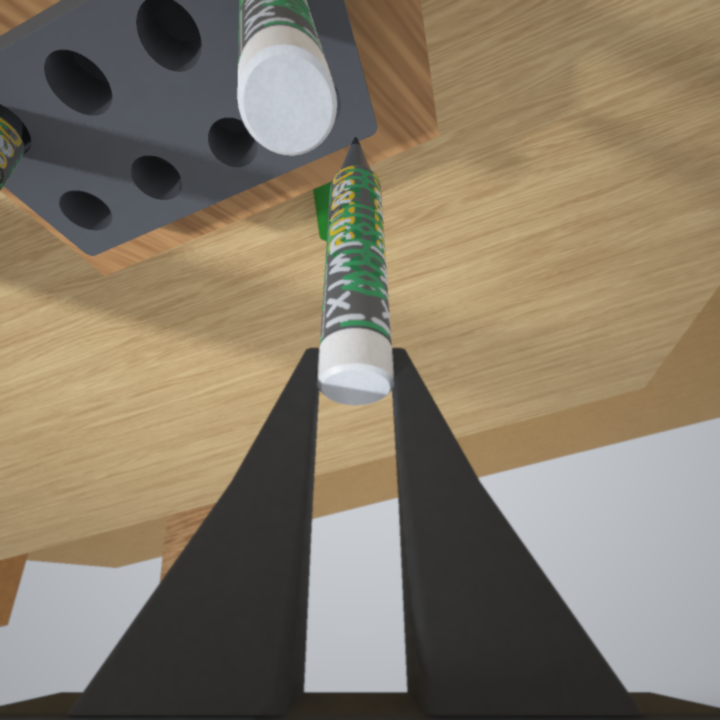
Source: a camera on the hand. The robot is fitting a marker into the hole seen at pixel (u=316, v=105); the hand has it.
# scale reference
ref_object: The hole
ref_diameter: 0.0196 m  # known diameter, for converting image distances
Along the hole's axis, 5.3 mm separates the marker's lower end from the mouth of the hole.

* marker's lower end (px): (355, 139)
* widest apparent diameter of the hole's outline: 56 px
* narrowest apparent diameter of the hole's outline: 50 px
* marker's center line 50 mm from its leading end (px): (355, 212)
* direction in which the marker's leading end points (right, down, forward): [0.00, -0.83, 0.56]
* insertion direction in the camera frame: [-0.16, -0.82, 0.55]
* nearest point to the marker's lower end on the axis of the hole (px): (317, 111)
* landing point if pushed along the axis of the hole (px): (353, 133)
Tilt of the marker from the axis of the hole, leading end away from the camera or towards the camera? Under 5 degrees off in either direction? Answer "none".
none
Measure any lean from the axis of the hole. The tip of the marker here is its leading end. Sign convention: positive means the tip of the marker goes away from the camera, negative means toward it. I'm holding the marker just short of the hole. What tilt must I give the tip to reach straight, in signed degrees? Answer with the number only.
-3
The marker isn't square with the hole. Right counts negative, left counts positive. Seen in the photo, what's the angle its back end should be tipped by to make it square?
-9°
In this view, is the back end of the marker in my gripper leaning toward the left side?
Yes
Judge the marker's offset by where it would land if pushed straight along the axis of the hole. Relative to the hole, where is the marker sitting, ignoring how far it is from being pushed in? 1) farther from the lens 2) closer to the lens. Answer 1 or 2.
1
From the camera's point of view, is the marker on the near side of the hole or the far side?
The far side.
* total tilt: 9 degrees
